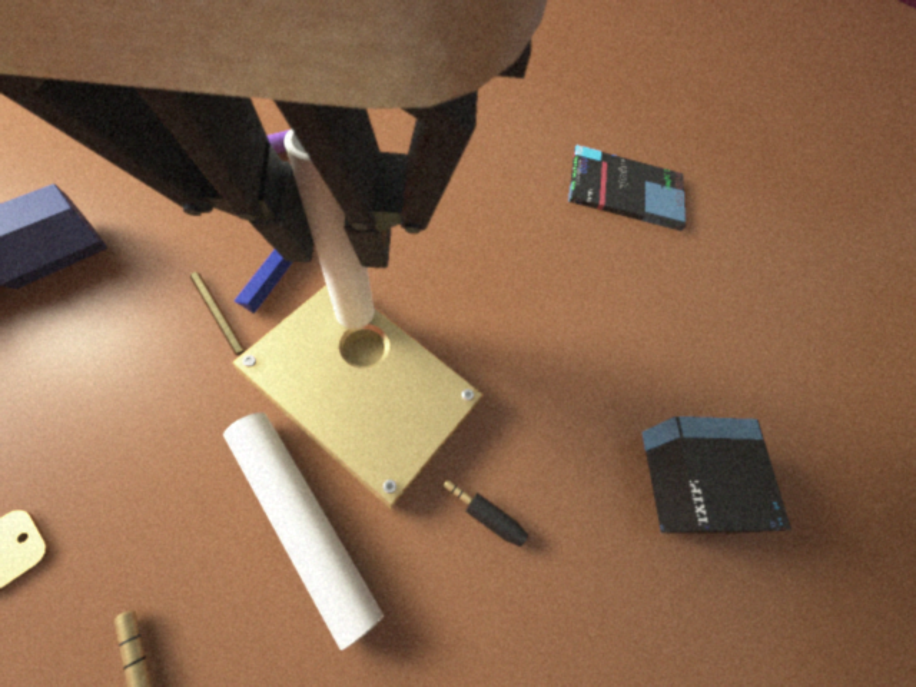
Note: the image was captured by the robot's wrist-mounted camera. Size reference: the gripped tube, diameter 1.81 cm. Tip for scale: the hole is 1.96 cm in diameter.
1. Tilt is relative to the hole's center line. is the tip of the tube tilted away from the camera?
no

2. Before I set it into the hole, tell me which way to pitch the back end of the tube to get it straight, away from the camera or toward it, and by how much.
Toward the camera by 4°

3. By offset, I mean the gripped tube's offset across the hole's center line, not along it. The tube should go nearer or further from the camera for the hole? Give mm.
Nearer, 17 mm.

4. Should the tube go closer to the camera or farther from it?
Closer

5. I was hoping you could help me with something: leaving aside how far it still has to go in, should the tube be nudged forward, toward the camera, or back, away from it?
forward

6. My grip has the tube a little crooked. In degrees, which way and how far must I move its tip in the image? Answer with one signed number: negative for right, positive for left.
3°

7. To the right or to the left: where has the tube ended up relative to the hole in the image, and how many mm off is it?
To the left, 2 mm

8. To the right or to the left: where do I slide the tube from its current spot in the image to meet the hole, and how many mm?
To the right, 2 mm
